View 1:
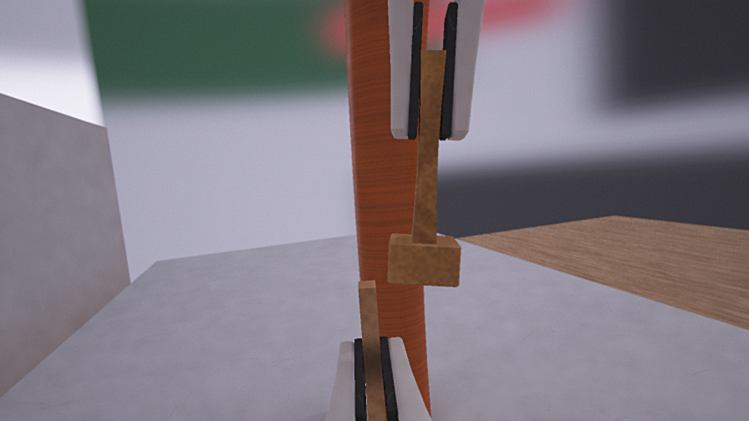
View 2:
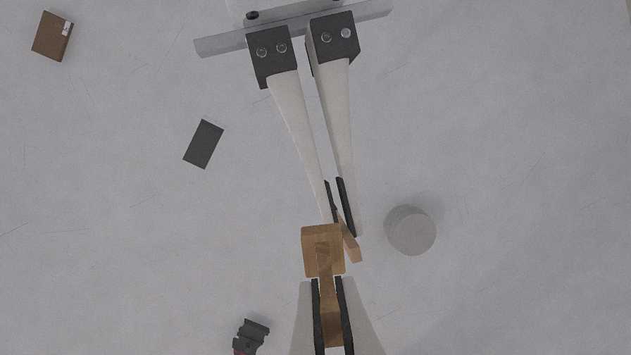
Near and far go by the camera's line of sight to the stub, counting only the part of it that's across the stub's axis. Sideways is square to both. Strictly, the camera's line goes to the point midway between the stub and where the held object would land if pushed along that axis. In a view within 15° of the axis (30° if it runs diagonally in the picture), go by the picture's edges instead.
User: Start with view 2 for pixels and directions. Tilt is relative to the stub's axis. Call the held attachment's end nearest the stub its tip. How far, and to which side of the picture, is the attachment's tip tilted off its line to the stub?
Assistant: 6° to the right

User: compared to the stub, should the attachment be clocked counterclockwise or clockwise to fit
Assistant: counterclockwise

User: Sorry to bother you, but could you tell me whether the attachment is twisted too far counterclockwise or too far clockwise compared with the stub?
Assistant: Clockwise

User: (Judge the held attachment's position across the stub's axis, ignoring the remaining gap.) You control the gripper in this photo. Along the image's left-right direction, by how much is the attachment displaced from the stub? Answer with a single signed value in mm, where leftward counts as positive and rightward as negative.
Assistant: +10 mm

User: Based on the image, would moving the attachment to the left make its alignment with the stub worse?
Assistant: Yes

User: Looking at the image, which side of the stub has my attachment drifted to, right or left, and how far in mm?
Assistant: Left, 10 mm

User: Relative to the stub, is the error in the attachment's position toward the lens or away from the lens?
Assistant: Toward the lens
